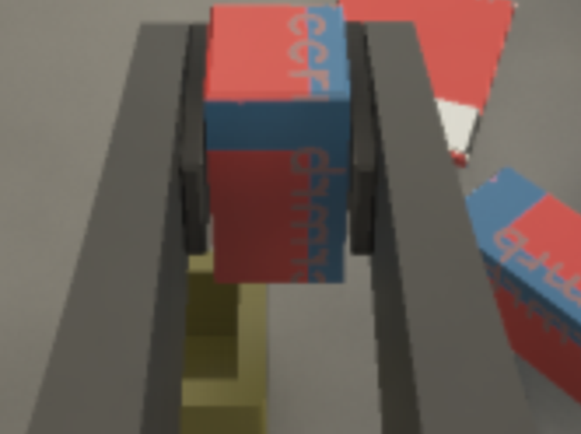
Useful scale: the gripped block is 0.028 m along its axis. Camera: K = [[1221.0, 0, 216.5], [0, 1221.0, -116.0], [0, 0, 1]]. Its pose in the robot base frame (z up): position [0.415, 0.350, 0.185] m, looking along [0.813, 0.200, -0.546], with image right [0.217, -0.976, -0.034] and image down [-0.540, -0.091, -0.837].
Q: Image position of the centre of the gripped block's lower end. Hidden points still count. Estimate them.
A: (278, 235)

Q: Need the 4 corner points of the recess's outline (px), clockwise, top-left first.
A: (118, 271), (239, 272), (237, 380), (104, 378)

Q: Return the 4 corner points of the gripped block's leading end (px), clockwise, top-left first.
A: (223, 191), (333, 191), (339, 282), (219, 282)

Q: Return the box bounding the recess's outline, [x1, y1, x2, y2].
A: [104, 271, 239, 380]

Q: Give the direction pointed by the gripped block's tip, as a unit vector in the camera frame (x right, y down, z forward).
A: [0.04, 0.83, 0.55]

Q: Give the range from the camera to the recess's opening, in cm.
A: 15.8 cm

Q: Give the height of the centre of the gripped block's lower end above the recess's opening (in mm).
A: 15.8 mm

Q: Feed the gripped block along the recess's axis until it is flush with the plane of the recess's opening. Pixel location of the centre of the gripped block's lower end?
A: (279, 323)

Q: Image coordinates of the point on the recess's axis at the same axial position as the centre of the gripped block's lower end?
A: (167, 235)

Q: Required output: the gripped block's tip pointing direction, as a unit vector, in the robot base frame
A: [0.01, 0.00, -1.00]

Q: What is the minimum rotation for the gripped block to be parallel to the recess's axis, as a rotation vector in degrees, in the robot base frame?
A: [0, 0, 0]

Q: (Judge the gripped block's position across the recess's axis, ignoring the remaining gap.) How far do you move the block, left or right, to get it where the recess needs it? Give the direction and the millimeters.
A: 12.7 mm left

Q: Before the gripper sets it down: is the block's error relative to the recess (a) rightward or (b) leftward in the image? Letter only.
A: a

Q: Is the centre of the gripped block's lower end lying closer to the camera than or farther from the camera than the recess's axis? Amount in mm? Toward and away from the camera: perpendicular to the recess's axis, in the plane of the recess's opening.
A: closer, 0.8 mm

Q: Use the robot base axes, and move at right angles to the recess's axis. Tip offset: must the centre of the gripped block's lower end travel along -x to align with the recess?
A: yes
